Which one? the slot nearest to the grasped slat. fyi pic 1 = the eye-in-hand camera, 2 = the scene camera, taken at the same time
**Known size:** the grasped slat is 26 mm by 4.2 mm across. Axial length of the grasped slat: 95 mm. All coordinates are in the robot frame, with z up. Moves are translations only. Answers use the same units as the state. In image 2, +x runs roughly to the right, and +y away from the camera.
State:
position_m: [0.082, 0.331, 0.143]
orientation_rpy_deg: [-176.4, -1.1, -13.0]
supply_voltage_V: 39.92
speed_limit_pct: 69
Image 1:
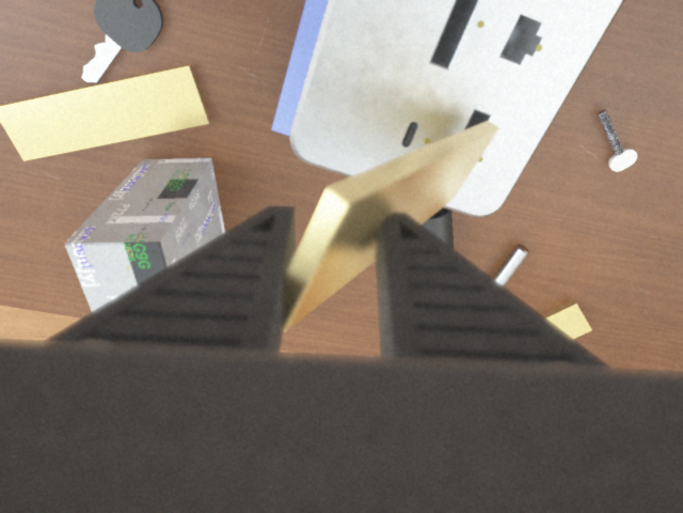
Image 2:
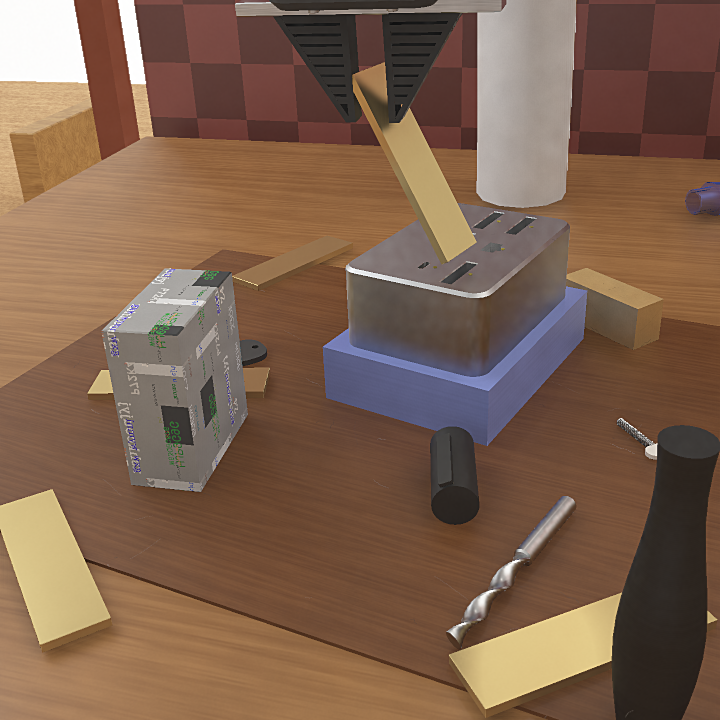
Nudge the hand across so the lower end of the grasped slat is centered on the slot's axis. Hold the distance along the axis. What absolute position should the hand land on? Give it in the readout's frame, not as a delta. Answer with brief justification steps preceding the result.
Now at [0.082, 0.331, 0.143]
Move by [0.000, -0.001, 0.000]
x: 0.082 + 0.000 = 0.082
y: 0.331 - 0.001 = 0.330
z: 0.143 + 0.000 = 0.143
Final answer: [0.082, 0.330, 0.143]

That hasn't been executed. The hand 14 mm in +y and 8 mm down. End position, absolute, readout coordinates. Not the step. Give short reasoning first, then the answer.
Now at [0.082, 0.331, 0.143]
Move by [0.000, 0.014, -0.008]
x: 0.082 + 0.000 = 0.082
y: 0.331 + 0.014 = 0.345
z: 0.143 - 0.008 = 0.135
Final answer: [0.082, 0.345, 0.135]
